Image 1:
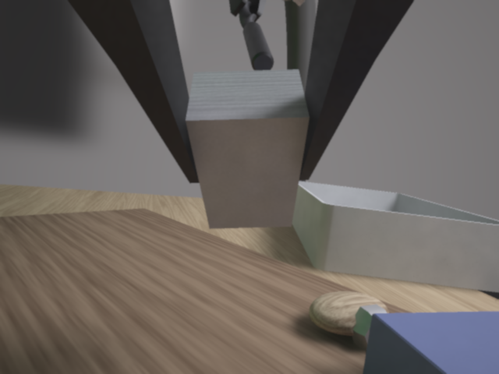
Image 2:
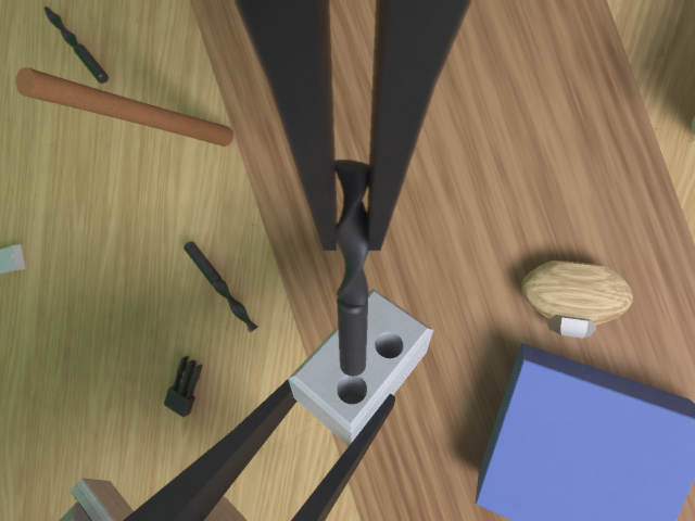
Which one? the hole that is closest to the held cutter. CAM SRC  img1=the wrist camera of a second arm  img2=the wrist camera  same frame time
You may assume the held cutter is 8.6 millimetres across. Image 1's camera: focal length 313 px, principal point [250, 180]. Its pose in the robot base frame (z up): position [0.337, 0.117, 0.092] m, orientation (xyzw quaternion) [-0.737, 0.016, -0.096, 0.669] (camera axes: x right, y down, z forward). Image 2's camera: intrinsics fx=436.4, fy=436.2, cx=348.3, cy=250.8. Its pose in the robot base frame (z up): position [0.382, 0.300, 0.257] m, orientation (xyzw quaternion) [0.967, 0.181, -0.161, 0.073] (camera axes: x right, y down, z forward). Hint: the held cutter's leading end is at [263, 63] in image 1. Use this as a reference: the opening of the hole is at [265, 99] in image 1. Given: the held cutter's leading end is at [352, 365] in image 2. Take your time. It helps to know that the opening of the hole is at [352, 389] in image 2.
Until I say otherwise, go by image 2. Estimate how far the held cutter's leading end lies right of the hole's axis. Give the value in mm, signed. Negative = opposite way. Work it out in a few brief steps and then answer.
Leading end at [352, 365], hole at [352, 389]
Gap along the axis ≈ 22.3 mm
Pushed straight in, it lands at [352, 389]
Its miss has a component of 0.7 px right
Scale that way ≈ 2.71 px/mm
Offset = 0.7 / 2.71 = 0.3 mm
Answer: 0.3
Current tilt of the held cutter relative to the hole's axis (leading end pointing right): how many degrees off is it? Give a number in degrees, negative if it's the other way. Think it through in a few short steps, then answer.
Leading end at [352, 365]
50 mm back along its center line: [352, 260]
If it were straight, that would be at [353, 283]
The difference has a component of 1.3 px left
At about 4.15 px/mm, that's 1.3 / 4.15 = 0.3 mm
Its rear end leans asin(0.3 / 50) = 0° that way
Answer: 0
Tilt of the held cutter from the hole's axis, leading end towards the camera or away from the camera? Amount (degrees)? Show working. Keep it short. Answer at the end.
If it were straight, the held cutter would be seen about 22° from end-on
It's seen about 30° from end-on
Its rear end leans 30 - 22 = 8° away from the camera, so its leading end points towards the camera
Answer: 8° towards
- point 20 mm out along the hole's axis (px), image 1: [262, 67]
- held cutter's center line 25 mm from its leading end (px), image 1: [254, 39]
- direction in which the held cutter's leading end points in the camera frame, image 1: [0.11, 0.69, -0.71]
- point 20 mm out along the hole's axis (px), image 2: [352, 368]
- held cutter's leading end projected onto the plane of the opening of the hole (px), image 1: [266, 99]
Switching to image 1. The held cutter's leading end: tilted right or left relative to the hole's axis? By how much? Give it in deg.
6° right
